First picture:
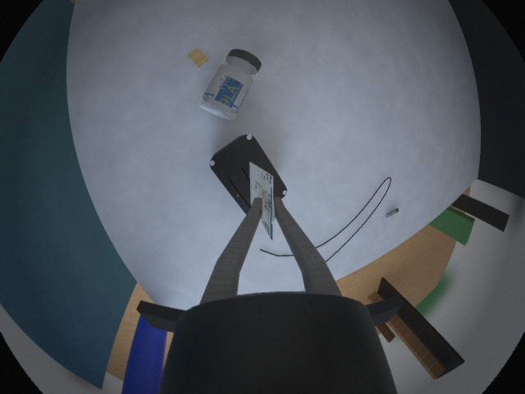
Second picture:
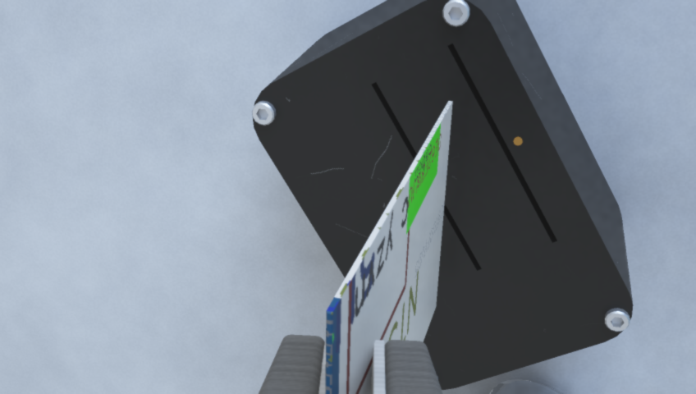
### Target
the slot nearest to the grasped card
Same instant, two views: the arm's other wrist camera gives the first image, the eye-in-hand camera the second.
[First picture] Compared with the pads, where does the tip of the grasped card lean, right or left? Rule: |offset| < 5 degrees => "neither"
Left
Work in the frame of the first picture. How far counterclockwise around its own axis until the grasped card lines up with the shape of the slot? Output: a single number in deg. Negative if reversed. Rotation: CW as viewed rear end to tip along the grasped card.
32
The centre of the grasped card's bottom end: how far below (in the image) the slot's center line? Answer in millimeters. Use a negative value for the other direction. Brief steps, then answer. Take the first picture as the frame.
Tip at [250, 183], slot at [253, 184]
Gap along the axis ≈ 7.9 mm
Pushed straight in, it lands at [249, 182]
Its miss has a component of 2.8 px up in the image
Scale that way ≈ 0.77 px/mm
Offset = 2.8 / 0.77 = 3.6 mm
=> -3.6
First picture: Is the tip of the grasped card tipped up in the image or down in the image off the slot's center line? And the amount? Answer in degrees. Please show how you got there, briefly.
Tip at [250, 183]
50 mm back along its center line: [260, 196]
If it were straight, that would be at [258, 196]
The difference has a component of 0.2 px up in the image
At about 1.0 px/mm, that's 0.2 / 1.0 = 0.2 mm
Its rear end leans asin(0.2 / 50) = 0° that way
=> 0 degrees
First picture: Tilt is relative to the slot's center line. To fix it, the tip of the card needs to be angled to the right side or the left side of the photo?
It needs to be angled to the right side.
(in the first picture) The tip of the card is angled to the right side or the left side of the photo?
It is angled to the left side.
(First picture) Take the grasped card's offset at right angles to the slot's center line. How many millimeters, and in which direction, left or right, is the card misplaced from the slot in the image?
4.8 mm, left
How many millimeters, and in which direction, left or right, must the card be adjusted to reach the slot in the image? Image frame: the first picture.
4.8 mm, right
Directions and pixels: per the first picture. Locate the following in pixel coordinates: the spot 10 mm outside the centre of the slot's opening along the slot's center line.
[254, 186]
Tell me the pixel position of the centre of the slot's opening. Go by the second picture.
[428, 179]
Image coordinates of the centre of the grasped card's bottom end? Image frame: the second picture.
[442, 209]
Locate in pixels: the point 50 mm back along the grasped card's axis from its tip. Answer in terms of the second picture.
[389, 328]
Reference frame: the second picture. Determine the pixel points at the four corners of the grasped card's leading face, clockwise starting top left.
[448, 106], [452, 107], [436, 301], [432, 301]
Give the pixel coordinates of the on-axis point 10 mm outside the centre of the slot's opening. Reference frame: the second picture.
[421, 197]
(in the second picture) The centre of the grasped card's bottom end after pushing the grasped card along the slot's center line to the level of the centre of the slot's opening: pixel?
[446, 195]
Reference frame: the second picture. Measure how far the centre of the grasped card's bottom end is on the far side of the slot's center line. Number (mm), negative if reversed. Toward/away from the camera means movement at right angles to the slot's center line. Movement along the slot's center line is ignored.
2.4
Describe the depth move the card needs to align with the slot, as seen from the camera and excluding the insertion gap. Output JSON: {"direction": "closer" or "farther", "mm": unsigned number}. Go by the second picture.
{"direction": "closer", "mm": 2.4}
